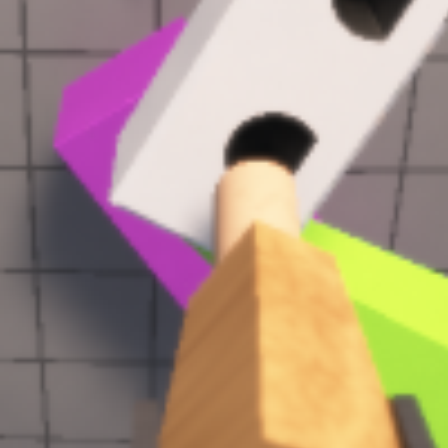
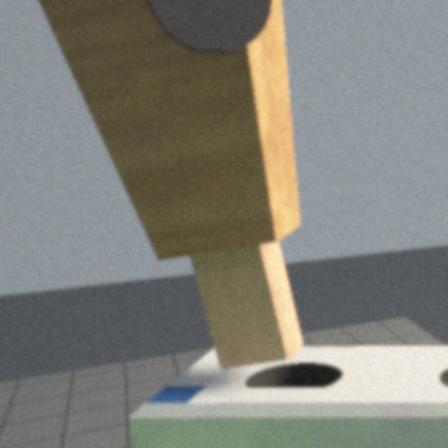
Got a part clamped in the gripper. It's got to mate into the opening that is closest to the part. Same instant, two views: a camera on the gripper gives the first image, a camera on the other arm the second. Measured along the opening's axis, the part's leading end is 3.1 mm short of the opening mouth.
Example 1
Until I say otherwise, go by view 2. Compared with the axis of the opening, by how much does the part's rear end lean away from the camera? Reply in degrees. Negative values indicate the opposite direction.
-1

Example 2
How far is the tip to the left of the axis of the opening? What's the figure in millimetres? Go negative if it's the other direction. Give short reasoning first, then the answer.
Tip at [262, 355], opening at [295, 377]
Gap along the axis ≈ 3.1 mm
Pushed straight in, it lands at [263, 377]
Its miss has a component of 31.5 px to the left
Scale that way ≈ 7.46 px/mm
Offset = 31.5 / 7.46 = 4.2 mm
Answer: +4.2

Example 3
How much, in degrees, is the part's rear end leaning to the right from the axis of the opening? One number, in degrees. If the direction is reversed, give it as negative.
-9

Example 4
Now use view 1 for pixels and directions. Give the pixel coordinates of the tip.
[255, 192]

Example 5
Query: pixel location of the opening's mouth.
[272, 156]

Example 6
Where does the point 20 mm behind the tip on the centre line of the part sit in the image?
[261, 298]

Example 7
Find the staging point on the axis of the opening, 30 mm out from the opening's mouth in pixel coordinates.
[290, 282]

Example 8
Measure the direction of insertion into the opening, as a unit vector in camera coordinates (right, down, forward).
[0.03, -0.38, 0.92]

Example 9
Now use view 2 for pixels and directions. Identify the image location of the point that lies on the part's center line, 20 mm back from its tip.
[226, 216]

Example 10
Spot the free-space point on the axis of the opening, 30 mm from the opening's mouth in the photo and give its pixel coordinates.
[282, 160]

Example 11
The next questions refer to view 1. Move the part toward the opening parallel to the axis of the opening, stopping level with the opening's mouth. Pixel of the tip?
[254, 181]
